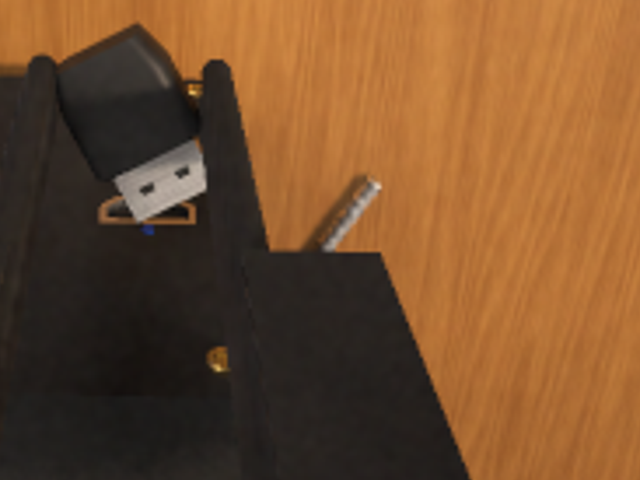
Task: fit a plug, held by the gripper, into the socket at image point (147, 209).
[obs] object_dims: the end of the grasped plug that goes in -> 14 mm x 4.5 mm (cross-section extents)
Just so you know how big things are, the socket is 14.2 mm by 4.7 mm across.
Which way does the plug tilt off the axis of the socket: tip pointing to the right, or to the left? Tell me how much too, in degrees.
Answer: right, 30 deg

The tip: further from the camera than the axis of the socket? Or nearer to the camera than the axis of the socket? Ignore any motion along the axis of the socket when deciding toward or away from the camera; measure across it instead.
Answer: nearer

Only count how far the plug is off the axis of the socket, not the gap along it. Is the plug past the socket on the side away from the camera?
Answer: No

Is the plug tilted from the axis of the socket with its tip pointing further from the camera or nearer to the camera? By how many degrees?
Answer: nearer, 13 deg

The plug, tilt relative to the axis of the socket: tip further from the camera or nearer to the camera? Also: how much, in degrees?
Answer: nearer, 13 deg
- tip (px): (178, 197)
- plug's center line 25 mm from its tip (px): (102, 60)
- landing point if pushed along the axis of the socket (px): (175, 258)
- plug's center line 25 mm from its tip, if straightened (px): (185, 57)
